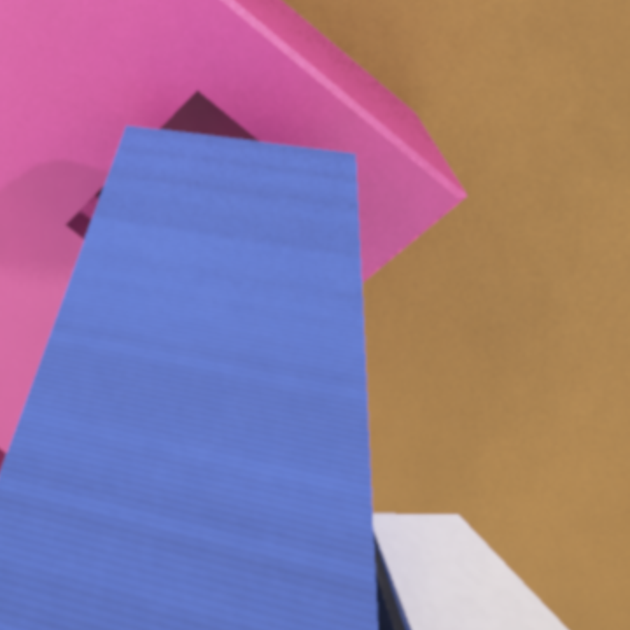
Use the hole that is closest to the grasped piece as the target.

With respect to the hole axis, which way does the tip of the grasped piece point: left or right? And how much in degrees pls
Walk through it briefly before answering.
Tip at (232,219)
30 mm back along its center line: (200,434)
If it were straight, that would be at (249,398)
The difference has a component of 51.6 px left
At about 11.32 px/mm, that's 51.6 / 11.32 = 4.6 mm
Its tail end leans asin(4.6 / 30) = 9° that way, so its tip points right
=> 9 deg right
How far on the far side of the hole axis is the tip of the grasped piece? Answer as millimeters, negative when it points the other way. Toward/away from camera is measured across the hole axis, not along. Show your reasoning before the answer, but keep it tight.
Tip at (232,219), hole at (206,222)
Gap along the axis ≈ 4.8 mm
Pushed straight in, it lands at (230,200)
Its miss has a component of 21.9 px closer to the camera
Scale that way ≈ 6.94 px/mm
Offset = 21.9 / 6.94 = 3.2 mm
=> -3.2
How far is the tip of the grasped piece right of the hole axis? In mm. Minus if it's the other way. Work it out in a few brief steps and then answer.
Tip at (232,219), hole at (206,222)
Gap along the axis ≈ 4.8 mm
Pushed straight in, it lands at (230,200)
Its miss has a component of 25.9 px right
Scale that way ≈ 7.95 px/mm
Offset = 25.9 / 7.95 = 3.3 mm
=> 3.3
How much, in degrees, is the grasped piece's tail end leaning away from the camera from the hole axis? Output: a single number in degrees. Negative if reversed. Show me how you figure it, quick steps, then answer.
If it were straight, the grasped piece would be seen about 31° from end-on
It's seen about 41° from end-on
Its tail end leans 41 - 31 = 10° farther from the camera, so its tip points closer to the camera
=> 10
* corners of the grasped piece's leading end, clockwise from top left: (138,129), (343,154), (322,306), (138,274)
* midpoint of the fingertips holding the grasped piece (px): (153,561)
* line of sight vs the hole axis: 31 deg
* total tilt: 13 deg
